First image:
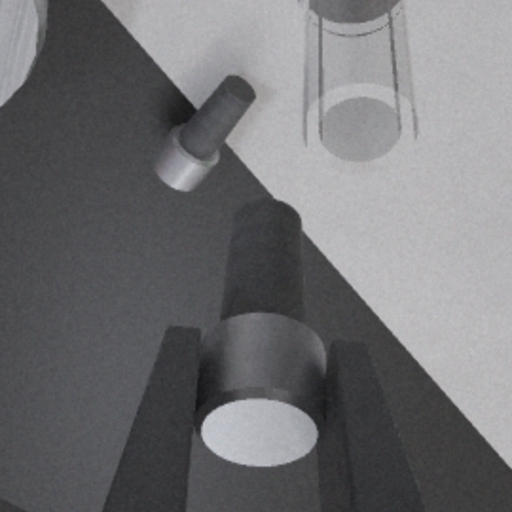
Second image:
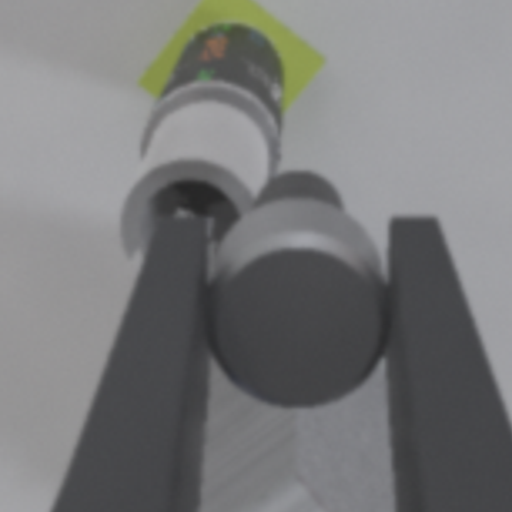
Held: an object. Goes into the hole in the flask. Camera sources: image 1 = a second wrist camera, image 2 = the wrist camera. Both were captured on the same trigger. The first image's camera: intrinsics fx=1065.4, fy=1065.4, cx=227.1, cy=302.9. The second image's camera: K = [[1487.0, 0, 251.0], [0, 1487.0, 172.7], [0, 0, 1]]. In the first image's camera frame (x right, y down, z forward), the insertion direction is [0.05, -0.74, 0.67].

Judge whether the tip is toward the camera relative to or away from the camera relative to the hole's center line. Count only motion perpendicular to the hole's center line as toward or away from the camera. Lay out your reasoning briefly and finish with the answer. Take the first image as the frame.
The first image: tip at (266, 224), hole at (360, 130)
The second image: tip at (298, 214), hole at (191, 228)
Let g be the gap along the axis, d the offset away from the first image's camera, and s the offset to the right in the first image
s ≈ -13.4 mm
In the first image it looks 12.2 mm out along the axis: 0.63 g + 0.78 d + 0.05 s = 12.2
In the second image it looks -4.3 mm out along the axis: 0.28 g - 0.89 d + 0.37 s = -4.3
Solving: g = 15.4 mm, d = 4.1 mm
Answer: Away
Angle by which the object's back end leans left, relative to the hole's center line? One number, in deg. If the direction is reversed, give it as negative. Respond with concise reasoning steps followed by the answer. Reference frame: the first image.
Tip at (266, 224)
30 mm back along its center line: (260, 394)
If it were straight, that would be at (259, 394)
The difference has a component of 1.0 px right
At about 8.16 px/mm, that's 1.0 / 8.16 = 0.1 mm
Its back end leans asin(0.1 / 30) = 0° that way
Answer: 0
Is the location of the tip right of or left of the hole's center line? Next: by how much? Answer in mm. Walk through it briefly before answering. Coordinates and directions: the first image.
Tip at (266, 224), hole at (360, 130)
Gap along the axis ≈ 15.5 mm
Pushed straight in, it lands at (270, 153)
Its miss has a component of 90.1 px left
Scale that way ≈ 6.73 px/mm
Offset = 90.1 / 6.73 = 13.4 mm
Answer: Left, 13.4 mm
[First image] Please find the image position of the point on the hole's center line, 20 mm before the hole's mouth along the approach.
(364, 224)
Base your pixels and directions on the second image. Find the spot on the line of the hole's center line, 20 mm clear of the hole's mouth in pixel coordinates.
(178, 279)
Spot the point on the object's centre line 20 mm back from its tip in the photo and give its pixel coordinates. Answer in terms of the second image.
(298, 269)
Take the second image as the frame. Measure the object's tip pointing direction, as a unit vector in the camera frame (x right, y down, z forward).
[0.03, -0.23, 0.97]
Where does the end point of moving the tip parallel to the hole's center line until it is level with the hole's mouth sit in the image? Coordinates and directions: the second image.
(298, 180)
